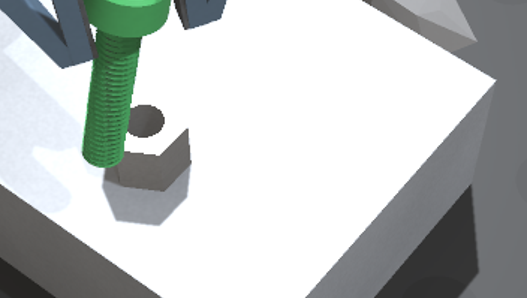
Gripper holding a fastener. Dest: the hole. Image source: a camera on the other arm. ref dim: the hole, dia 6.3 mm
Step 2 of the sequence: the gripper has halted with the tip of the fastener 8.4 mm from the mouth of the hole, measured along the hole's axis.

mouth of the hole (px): (144,121)
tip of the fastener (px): (102,153)
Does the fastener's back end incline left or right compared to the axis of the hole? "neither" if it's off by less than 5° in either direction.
right
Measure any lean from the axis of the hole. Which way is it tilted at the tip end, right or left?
left
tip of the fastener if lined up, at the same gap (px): (139,86)
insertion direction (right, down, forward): [-0.03, 0.47, 0.88]
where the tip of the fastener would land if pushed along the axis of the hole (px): (108,186)
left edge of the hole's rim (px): (123,124)
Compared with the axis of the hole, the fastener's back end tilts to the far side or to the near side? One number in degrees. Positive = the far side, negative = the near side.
+5
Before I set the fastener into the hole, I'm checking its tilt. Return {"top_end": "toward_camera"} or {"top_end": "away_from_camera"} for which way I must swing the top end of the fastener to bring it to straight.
{"top_end": "toward_camera"}
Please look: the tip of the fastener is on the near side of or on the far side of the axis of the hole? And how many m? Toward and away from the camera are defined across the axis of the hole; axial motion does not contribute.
0.011 m to the near side
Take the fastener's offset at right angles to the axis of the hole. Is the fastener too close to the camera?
Yes.
